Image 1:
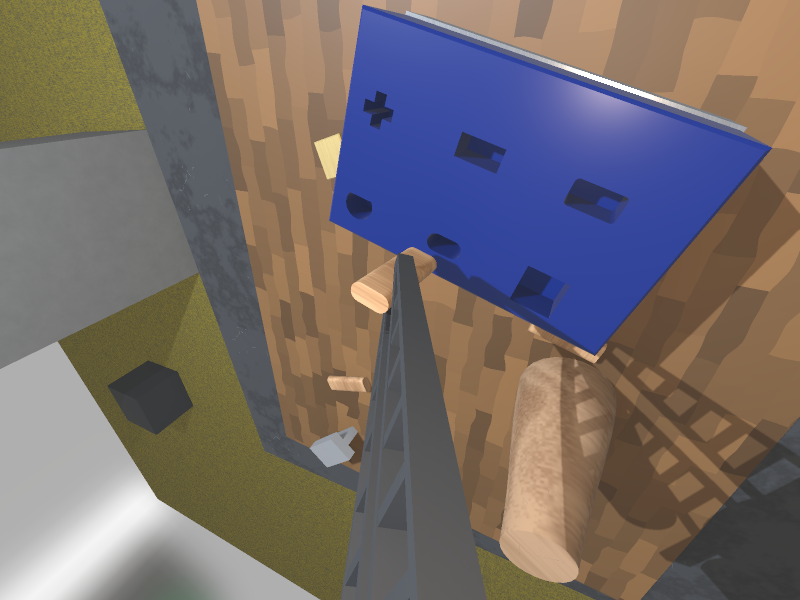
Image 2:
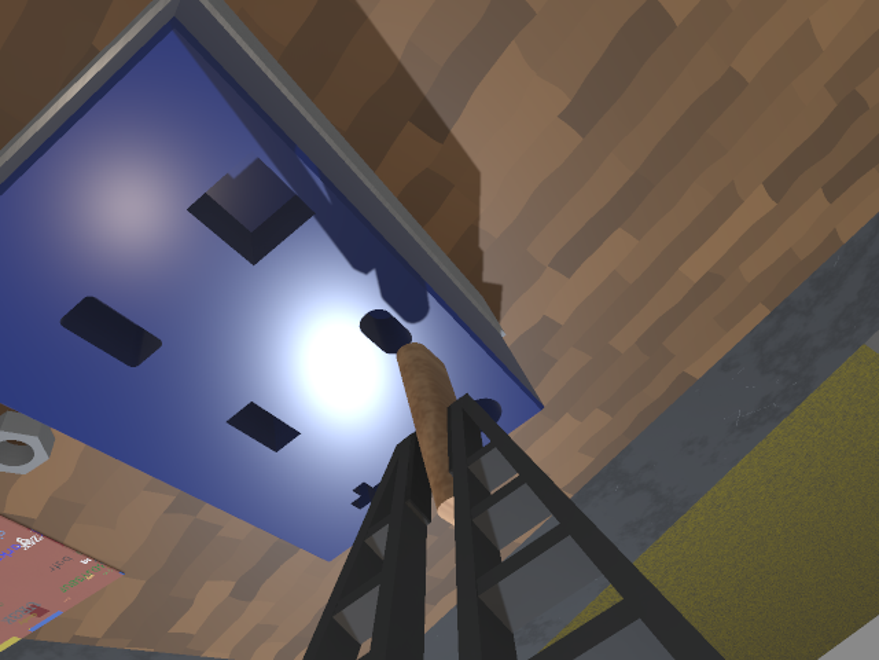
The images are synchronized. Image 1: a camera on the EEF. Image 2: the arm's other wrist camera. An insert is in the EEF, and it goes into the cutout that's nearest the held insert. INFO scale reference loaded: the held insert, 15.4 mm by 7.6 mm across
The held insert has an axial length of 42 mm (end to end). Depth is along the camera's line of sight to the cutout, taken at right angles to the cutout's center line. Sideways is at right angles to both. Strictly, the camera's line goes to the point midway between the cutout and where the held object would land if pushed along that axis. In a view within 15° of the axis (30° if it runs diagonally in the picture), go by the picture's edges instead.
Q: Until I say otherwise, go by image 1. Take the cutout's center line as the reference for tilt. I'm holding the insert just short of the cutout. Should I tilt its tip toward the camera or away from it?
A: Toward the camera.
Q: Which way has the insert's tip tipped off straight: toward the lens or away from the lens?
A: Away from the lens, by 3°.
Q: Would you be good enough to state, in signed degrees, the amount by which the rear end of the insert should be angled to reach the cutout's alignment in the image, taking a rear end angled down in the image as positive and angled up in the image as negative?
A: +4°
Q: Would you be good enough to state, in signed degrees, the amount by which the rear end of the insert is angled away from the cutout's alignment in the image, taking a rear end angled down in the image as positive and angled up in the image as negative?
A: -4°
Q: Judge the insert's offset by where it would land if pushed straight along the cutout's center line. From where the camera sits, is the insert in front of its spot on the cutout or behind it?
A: behind
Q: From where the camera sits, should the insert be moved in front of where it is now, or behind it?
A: in front
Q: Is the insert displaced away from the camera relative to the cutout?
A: Yes
